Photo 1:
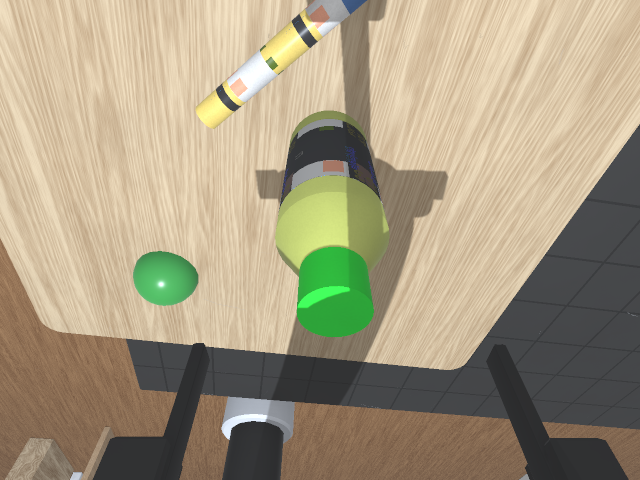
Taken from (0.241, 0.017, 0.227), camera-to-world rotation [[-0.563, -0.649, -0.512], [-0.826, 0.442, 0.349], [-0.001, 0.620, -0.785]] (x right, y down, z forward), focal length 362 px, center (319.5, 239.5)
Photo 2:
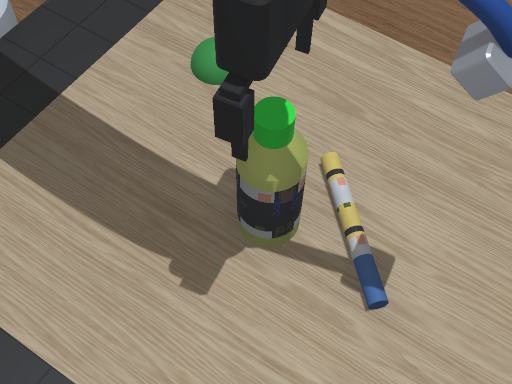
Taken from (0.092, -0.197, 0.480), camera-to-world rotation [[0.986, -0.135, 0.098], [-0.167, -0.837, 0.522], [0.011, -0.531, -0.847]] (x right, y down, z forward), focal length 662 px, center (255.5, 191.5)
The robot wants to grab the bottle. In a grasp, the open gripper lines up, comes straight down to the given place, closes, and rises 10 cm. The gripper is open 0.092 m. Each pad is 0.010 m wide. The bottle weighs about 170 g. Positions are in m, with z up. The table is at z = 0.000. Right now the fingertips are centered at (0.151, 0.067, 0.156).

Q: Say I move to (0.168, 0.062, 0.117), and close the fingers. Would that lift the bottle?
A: No

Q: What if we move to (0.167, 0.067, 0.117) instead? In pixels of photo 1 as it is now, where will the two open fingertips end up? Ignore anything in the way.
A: (204, 243) and (438, 244)

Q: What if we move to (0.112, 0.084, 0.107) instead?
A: (263, 316) and (444, 317)

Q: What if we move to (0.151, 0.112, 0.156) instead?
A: (120, 391) and (368, 392)

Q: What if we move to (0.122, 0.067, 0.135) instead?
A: (272, 340) and (492, 341)
